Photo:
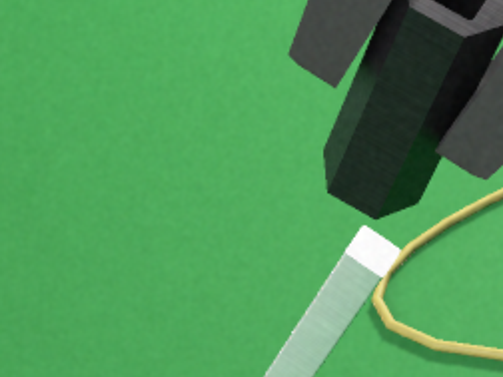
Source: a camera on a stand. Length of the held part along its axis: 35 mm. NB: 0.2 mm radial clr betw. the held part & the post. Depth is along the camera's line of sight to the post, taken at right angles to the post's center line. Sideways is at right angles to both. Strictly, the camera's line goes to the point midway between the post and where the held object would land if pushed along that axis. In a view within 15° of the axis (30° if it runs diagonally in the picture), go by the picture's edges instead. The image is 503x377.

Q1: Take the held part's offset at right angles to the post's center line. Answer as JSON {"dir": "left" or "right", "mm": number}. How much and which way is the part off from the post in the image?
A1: {"dir": "left", "mm": 5.8}

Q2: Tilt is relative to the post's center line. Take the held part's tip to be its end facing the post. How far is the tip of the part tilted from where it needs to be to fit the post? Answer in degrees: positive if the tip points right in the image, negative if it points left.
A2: +5°

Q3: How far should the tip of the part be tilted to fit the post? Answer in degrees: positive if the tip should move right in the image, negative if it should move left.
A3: -5°

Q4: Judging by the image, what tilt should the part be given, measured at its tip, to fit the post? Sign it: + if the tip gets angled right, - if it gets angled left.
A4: -5°
